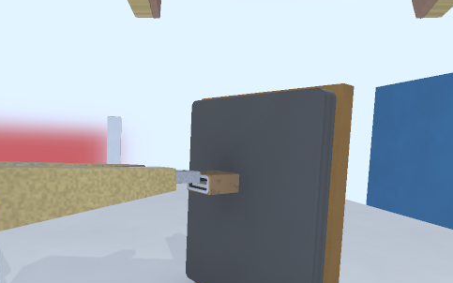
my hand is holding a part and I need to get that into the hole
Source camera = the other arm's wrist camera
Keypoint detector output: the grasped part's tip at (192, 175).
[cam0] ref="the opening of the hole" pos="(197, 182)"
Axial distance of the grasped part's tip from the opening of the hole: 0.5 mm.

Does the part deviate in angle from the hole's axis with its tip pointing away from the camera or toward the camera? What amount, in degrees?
Toward, 3°
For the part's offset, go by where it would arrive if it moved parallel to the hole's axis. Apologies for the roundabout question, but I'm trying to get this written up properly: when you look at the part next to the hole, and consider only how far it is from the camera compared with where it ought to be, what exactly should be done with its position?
Move it closer to the camera
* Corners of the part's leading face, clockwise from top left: (184, 169), (200, 171), (200, 182), (184, 180)
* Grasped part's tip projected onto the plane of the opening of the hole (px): (193, 175)
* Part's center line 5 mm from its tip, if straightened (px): (182, 176)
